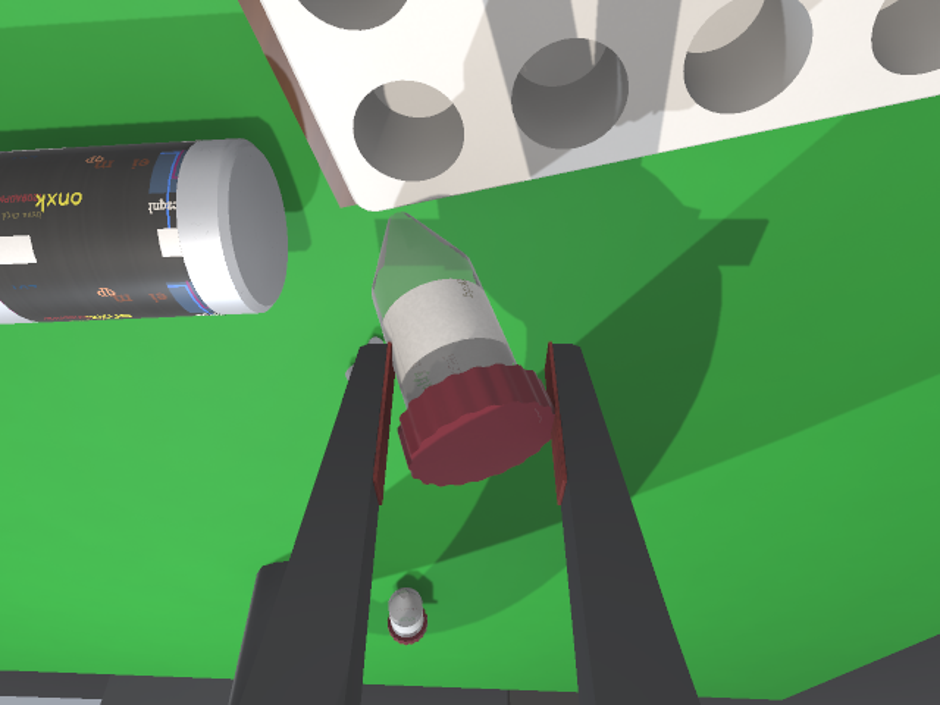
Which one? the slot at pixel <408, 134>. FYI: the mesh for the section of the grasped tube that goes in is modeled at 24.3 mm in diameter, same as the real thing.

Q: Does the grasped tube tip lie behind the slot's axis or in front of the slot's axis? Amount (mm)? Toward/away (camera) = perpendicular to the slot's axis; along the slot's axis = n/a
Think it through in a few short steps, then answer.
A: Leading end at x=399, y=221, slot at x=408, y=134
Gap along the axis ≈ 2.3 mm
Pushed straight in, it lands at x=400, y=215
Its miss has a component of 81.5 px away from the viewer
Scale that way ≈ 3.55 px/mm
Offset = 81.5 / 3.55 = 23.0 mm
Answer: 23.0 mm behind
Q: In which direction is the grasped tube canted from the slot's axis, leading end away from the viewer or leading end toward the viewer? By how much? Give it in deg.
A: 1° toward
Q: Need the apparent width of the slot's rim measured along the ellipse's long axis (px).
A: 112
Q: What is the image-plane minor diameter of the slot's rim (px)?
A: 99
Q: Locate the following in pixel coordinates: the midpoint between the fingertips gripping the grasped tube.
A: x=470, y=355
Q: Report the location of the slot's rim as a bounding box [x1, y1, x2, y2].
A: [352, 80, 463, 181]
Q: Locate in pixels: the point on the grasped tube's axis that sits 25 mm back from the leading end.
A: x=427, y=293
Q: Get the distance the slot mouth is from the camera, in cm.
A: 15.1 cm
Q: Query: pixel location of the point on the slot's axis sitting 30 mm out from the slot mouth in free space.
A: x=399, y=218
